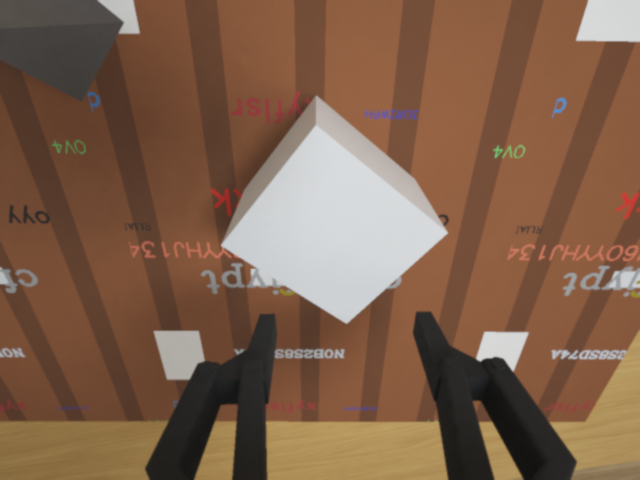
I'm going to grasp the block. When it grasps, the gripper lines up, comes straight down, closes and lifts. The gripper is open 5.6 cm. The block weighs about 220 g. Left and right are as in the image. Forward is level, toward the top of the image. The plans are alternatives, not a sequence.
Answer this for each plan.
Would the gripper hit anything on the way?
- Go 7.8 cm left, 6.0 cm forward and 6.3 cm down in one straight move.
Yes.
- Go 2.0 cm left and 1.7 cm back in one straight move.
No.
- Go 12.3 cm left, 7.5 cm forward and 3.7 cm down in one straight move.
Yes.
